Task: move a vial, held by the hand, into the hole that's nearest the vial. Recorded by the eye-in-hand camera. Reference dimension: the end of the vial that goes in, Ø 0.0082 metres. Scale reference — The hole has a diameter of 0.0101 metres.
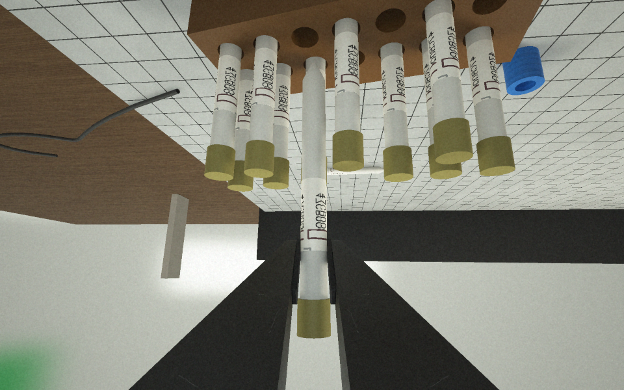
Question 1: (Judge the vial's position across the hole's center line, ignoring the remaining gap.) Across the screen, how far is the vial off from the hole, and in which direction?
3 mm to the right
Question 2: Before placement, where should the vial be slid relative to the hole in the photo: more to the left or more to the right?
It should be slid more to the left.
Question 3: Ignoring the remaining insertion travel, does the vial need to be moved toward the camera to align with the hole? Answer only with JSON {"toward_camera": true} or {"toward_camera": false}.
{"toward_camera": true}
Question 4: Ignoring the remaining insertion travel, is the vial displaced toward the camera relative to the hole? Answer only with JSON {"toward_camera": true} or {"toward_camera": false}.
{"toward_camera": false}
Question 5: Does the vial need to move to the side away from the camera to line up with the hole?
No
